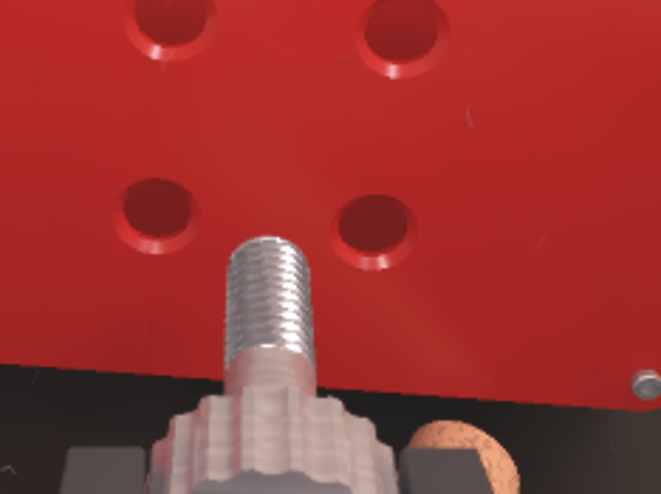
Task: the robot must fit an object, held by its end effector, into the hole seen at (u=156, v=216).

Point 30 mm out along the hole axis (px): (145, 359)
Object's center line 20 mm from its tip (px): (270, 393)
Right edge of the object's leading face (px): (307, 268)
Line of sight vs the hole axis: 34.3°

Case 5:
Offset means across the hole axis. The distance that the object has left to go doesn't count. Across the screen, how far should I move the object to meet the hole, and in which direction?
15 mm to the left

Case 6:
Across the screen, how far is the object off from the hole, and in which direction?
15 mm to the right
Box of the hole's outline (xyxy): [121, 186, 190, 245]

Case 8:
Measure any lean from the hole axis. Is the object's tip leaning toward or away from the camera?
It's leaning toward the camera.

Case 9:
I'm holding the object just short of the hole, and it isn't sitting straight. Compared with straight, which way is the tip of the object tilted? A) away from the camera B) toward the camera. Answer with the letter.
B
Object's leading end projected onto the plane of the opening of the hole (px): (258, 148)

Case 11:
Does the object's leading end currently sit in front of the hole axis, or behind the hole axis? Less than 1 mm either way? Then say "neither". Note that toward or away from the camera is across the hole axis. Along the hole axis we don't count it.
In front

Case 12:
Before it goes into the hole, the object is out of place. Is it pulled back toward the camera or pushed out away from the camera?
Pulled back
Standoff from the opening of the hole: 27 mm
